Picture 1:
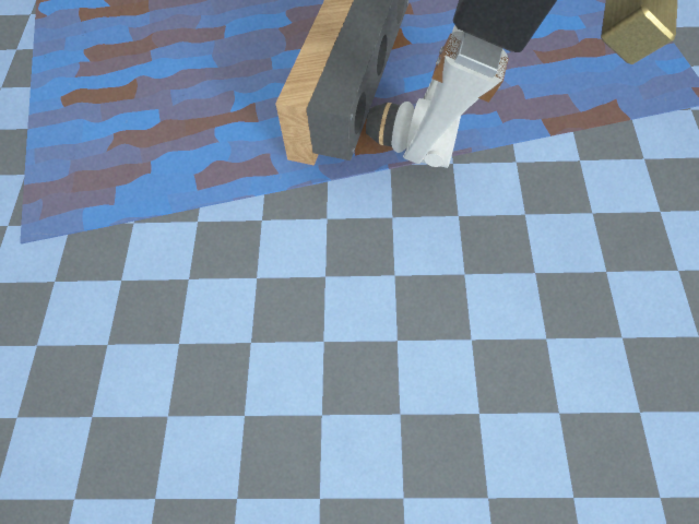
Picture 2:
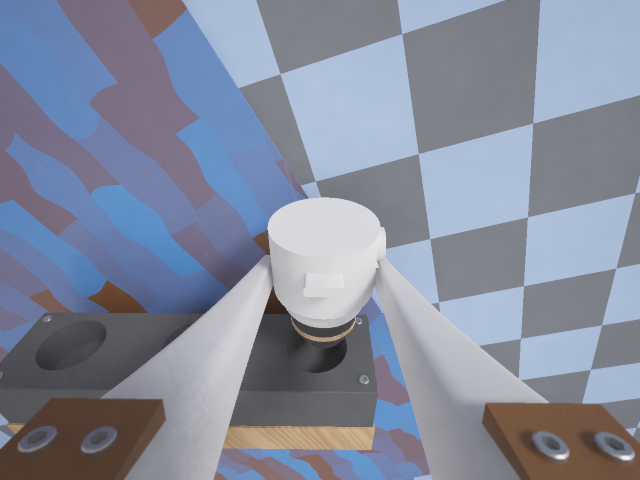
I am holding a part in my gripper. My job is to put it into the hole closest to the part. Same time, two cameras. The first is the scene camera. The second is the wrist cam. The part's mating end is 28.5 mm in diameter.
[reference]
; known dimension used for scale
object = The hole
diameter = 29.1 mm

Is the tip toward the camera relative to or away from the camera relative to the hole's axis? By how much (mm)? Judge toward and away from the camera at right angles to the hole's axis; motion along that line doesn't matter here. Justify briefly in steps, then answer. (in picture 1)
Picture 1: tip at [369, 120], hole at [360, 113]
Picture 2: tip at [323, 332], hole at [316, 345]
Let g be the gap along the axis, d the offset away from picture 1's camera, and s the offset downward in picture 1
s ≈ 3.8 mm
In picture 1 it looks 7.0 mm out along the axis: 0.98 g + 0.21 d = 7.0
In picture 2 it looks 3.5 mm across the axis (right is positive): -0.64 d + 0.77 s = 3.5
Solving: g = 7.3 mm, d = -0.9 mm
Answer: Toward, 0.9 mm
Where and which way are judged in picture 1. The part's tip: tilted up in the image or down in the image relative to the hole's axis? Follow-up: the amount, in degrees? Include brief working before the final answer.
Tip at [369, 120]
50 mm back along its center line: [441, 134]
If it were straight, that would be at [441, 134]
The difference has a component of 0.3 px down in the image
At about 1.53 px/mm, that's 0.3 / 1.53 = 0.2 mm
Its tail end leans asin(0.2 / 50) = 0° that way
Answer: 0°
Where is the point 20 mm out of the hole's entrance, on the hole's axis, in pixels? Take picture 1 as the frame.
[388, 118]
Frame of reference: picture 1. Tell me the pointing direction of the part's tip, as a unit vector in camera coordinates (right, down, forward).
[-0.96, -0.23, 0.17]
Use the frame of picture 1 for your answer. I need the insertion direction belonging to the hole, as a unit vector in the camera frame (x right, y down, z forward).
[-0.96, -0.23, 0.17]
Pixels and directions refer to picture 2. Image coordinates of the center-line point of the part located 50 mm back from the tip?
[323, 244]
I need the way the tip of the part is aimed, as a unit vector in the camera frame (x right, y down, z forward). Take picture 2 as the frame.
[0.00, 0.82, 0.57]
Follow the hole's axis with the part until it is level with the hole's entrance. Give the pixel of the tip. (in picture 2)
[323, 342]
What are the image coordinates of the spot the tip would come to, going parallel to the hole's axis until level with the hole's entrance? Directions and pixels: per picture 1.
[359, 118]
